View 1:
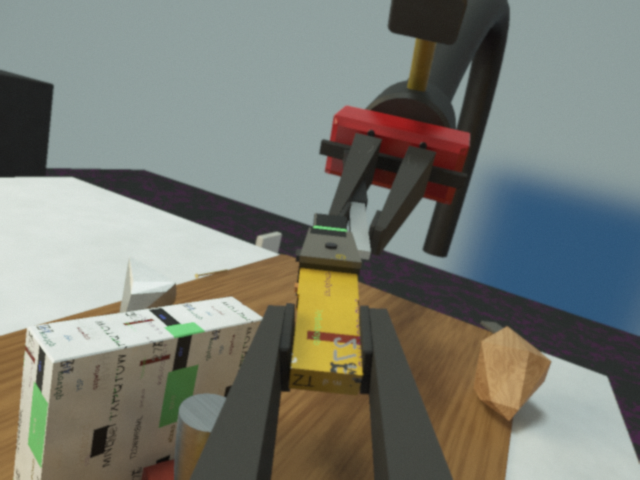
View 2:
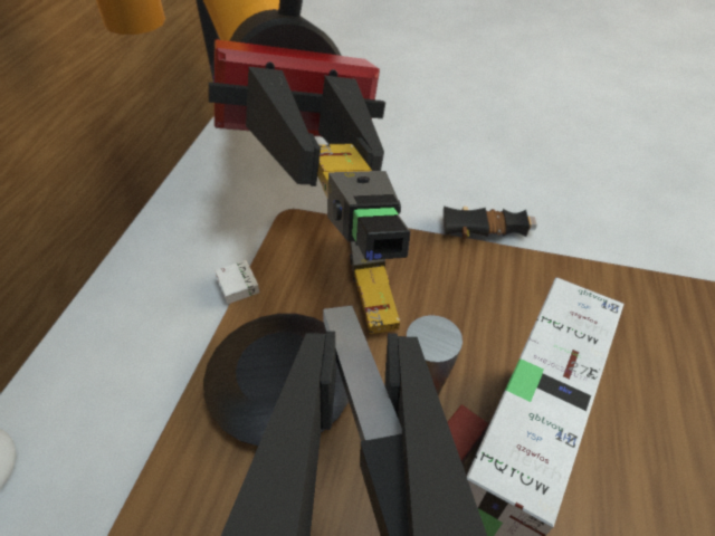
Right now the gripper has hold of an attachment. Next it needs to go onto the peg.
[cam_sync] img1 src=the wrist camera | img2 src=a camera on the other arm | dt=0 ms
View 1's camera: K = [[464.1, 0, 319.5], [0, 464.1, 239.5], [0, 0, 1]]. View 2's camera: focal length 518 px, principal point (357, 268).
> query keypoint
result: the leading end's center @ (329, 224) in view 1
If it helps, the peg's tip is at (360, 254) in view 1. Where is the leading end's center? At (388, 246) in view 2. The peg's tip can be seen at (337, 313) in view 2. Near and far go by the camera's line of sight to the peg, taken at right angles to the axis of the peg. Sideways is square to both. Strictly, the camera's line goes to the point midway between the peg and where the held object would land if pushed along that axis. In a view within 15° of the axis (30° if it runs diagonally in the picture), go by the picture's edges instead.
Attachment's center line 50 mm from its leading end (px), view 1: (327, 303)
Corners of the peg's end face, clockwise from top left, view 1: (351, 248), (370, 251), (368, 259), (350, 256)
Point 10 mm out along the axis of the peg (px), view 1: (361, 267)
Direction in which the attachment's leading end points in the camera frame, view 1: [0.03, -0.50, 0.86]
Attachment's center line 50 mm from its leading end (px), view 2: (347, 180)
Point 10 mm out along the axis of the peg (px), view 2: (330, 293)
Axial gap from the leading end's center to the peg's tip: 6.9 mm
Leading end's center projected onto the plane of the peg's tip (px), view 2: (395, 258)
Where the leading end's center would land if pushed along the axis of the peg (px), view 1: (329, 216)
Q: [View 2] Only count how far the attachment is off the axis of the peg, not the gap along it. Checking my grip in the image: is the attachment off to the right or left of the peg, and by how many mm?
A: Right, 20.5 mm
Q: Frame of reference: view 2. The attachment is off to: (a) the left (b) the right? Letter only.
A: b
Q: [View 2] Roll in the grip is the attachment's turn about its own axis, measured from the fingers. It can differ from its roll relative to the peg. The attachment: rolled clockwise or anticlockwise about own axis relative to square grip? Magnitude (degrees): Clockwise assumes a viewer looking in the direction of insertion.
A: Clockwise, 6 deg
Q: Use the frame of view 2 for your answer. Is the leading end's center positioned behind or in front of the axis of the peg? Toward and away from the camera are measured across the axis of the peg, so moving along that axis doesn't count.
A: In front
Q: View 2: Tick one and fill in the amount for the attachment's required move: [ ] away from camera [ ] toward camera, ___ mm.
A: Away from camera, 8.5 mm
